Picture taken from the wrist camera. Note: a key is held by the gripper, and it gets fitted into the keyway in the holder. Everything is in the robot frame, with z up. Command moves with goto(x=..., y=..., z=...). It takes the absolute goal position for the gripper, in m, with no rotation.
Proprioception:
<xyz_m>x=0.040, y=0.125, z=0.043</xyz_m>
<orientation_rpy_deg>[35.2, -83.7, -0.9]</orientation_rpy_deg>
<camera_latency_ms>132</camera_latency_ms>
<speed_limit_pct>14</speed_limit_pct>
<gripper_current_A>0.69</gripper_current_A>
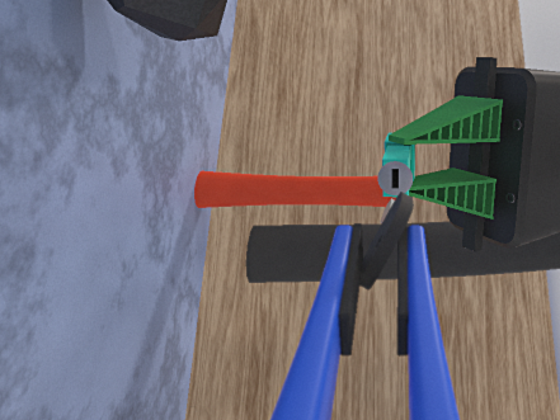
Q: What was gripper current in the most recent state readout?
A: 0.69 A
